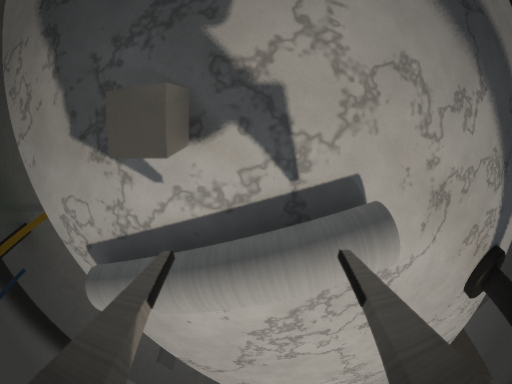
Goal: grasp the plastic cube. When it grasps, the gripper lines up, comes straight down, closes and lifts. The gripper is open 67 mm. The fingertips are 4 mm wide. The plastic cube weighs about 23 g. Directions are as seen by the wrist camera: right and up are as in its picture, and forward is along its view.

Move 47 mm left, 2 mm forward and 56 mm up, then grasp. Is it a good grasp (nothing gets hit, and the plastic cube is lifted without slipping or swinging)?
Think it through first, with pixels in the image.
Open fingertips: [95, 131] and [222, 115]
Their height above the table: 18 mm
Way in: clear.
The fingers overlap it by 11 mm from their tips.
Width at the pads: 29 mm
Once gripped, the pads press on it head-on.
Weight: about 23 g
Center of mass: [150, 120], 1 mm horizontally from the middle of where it's gripped
The pads can hold that.
Answer: Yes.

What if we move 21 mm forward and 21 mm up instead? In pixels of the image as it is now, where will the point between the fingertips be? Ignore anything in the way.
[256, 200]

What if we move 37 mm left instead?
[167, 253]
